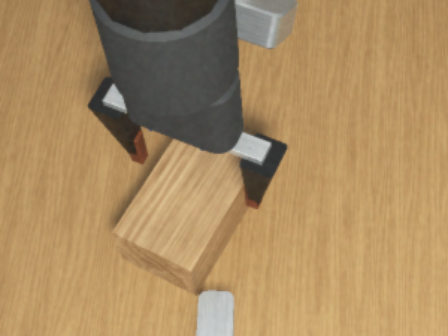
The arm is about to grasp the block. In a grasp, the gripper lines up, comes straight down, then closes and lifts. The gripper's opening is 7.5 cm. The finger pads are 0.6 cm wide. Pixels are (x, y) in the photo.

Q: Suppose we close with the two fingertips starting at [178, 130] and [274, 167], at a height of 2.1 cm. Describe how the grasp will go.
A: It's held firmly, and lifts cleanly.
